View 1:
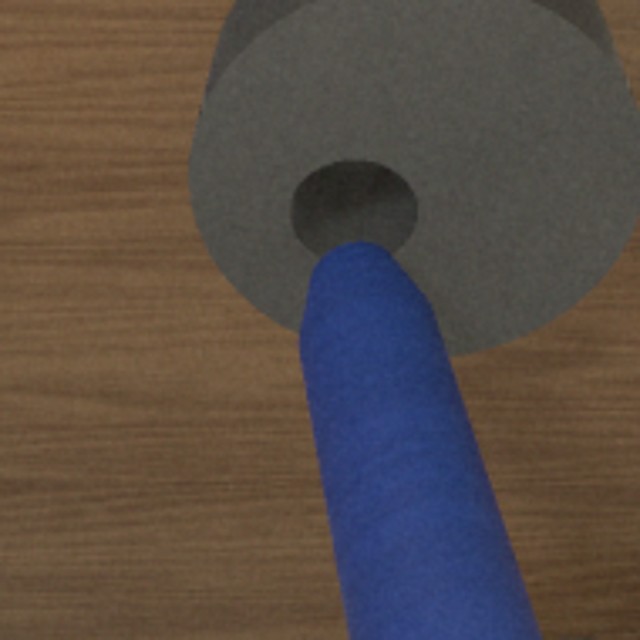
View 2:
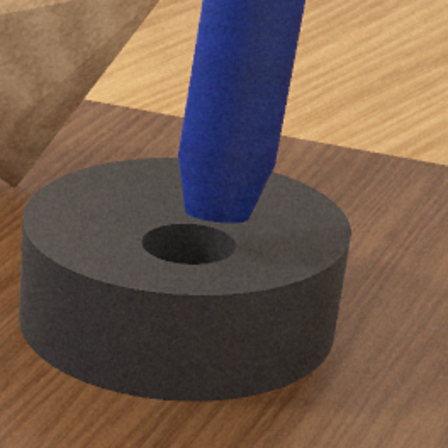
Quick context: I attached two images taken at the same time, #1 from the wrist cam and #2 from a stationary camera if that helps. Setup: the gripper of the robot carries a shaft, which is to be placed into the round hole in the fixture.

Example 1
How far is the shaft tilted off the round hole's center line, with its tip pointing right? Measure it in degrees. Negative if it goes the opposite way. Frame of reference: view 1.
-11
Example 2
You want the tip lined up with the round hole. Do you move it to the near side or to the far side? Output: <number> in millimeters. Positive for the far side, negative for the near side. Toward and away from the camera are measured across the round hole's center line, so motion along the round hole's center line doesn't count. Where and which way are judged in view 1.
-5.0
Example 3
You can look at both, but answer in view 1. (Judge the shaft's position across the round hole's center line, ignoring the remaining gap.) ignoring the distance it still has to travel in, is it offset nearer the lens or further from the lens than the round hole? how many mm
further from the lens, 5.0 mm
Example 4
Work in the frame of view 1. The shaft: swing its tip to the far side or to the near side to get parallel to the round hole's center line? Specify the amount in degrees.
1° to the near side
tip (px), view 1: (353, 277)
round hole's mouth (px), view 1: (354, 213)
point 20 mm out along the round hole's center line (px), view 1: (350, 317)
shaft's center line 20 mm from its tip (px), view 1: (381, 390)
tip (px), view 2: (216, 214)
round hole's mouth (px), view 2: (188, 243)
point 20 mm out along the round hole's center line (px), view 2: (198, 147)
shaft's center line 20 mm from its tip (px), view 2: (234, 110)
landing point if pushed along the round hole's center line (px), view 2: (213, 248)
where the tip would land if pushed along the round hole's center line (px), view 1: (354, 241)
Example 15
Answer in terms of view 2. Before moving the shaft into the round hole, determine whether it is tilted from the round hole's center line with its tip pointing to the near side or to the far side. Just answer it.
near side
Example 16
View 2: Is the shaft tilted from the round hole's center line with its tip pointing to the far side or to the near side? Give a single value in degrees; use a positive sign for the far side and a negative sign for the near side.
-11
